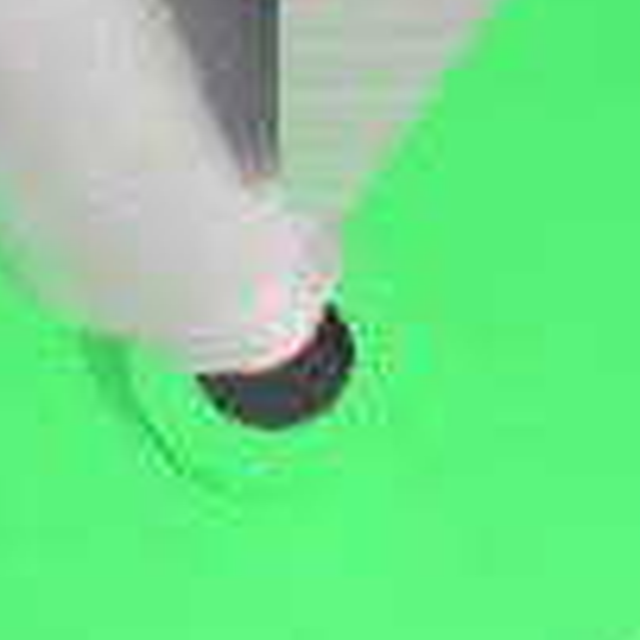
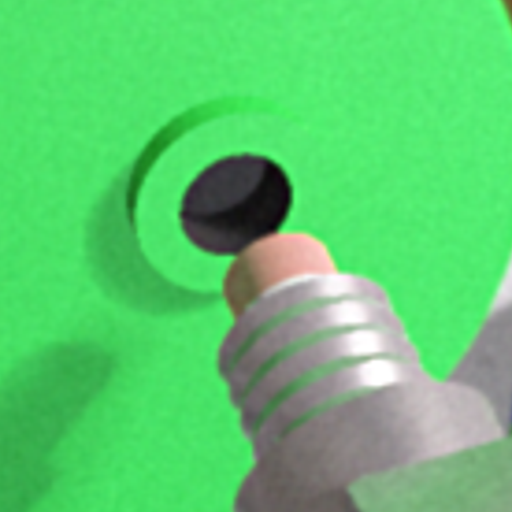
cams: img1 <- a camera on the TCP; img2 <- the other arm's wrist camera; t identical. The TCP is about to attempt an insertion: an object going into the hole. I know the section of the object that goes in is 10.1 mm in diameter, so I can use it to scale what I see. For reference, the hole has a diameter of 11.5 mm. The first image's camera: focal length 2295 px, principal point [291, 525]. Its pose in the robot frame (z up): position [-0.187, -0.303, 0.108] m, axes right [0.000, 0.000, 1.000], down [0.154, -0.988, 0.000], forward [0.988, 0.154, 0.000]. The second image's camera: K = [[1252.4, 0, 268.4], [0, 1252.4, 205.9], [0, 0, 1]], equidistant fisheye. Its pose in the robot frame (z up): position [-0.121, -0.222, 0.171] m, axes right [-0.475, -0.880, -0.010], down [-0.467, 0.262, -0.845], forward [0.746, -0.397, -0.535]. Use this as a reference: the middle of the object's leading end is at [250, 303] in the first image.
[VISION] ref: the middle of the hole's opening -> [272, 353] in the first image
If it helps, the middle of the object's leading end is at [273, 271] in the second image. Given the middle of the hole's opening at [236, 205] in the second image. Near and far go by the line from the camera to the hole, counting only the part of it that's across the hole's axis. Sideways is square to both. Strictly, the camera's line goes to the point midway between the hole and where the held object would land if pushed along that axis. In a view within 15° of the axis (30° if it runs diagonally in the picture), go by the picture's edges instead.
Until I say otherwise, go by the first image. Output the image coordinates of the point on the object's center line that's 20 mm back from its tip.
[165, 169]

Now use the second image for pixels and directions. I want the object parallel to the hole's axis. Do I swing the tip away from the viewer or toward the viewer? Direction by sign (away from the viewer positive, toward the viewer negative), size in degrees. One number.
12

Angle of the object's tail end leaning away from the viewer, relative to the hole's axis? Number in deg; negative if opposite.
12

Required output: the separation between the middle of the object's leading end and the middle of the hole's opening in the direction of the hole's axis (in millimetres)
10

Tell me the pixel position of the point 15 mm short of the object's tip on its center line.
[333, 400]

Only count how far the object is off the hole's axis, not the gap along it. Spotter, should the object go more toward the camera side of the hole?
Yes

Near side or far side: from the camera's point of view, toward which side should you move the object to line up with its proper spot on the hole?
Near side

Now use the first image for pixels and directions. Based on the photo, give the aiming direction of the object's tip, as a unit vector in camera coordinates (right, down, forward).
[0.23, 0.30, 0.93]

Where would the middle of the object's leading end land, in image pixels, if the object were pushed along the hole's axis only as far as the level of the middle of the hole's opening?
[252, 359]

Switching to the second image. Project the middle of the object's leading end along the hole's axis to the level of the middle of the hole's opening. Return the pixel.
[241, 217]

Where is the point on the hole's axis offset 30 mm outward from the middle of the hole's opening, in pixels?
[354, 402]
